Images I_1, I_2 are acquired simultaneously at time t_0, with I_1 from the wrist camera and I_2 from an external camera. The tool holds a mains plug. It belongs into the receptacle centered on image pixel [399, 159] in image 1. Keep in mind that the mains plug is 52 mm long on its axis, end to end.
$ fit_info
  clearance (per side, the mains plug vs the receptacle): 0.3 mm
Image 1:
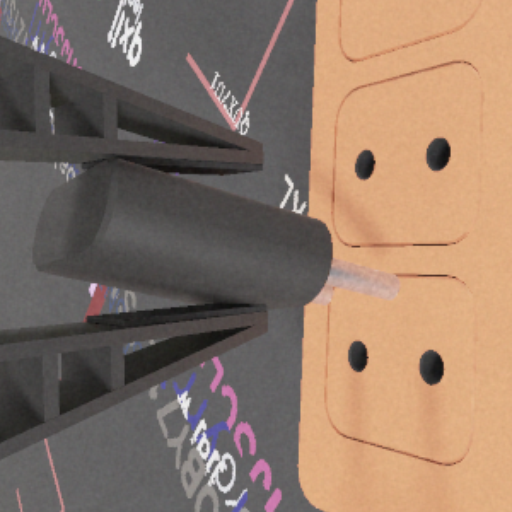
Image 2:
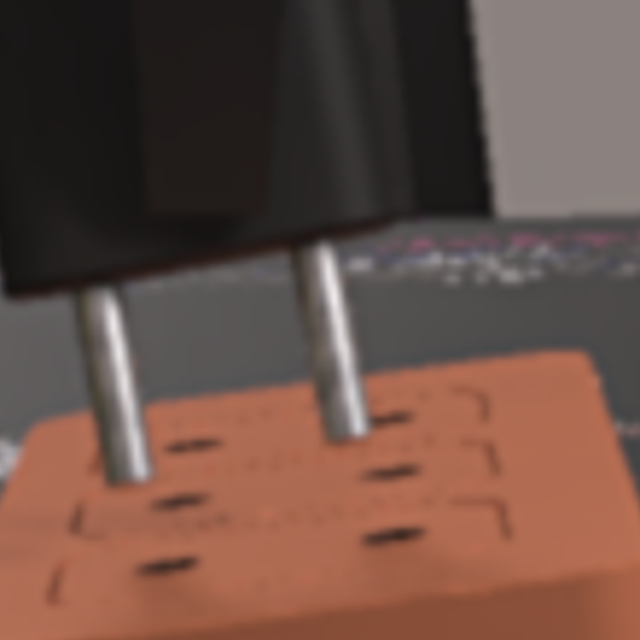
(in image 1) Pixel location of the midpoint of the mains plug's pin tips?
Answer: (359, 291)

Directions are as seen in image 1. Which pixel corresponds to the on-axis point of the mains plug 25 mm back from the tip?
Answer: (233, 259)

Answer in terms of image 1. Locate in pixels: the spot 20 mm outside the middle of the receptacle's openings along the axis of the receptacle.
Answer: (308, 144)

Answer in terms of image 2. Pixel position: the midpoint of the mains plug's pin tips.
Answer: (241, 465)

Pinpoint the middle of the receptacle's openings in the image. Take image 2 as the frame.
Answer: (286, 487)

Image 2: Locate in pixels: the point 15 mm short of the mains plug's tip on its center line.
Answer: (210, 293)

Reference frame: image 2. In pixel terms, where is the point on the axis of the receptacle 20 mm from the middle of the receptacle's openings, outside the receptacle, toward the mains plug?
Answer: (260, 268)

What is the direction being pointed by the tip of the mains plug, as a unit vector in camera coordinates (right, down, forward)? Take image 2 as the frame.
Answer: [0.20, 0.97, -0.13]

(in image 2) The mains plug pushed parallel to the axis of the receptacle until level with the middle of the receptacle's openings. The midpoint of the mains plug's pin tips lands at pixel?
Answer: (249, 532)

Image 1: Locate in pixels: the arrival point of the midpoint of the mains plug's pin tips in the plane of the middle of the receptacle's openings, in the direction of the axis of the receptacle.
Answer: (384, 292)

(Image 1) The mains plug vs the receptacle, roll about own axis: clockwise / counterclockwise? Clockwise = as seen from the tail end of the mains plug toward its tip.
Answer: Counterclockwise

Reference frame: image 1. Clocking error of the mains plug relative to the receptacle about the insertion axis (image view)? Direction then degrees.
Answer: CCW 5 deg

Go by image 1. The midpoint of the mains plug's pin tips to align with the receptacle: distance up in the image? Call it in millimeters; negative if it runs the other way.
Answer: 23.8

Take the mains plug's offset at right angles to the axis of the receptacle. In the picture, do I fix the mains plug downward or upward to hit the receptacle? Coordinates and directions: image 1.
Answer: Fix it upward in the picture.

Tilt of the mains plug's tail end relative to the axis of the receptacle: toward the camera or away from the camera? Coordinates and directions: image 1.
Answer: Away

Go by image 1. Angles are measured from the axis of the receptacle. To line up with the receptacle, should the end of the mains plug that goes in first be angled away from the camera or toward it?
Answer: away

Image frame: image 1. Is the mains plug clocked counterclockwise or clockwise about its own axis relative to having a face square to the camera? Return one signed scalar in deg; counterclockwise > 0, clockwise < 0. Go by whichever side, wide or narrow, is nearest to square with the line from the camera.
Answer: 12

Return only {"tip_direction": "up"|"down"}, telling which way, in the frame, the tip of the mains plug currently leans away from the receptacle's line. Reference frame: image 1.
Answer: {"tip_direction": "down"}

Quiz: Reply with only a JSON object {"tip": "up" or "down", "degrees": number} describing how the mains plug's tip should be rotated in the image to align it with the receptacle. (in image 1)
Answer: {"tip": "up", "degrees": 10}

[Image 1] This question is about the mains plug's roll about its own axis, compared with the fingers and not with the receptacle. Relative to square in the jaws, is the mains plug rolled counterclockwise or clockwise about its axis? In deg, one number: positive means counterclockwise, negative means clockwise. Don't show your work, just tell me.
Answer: 6
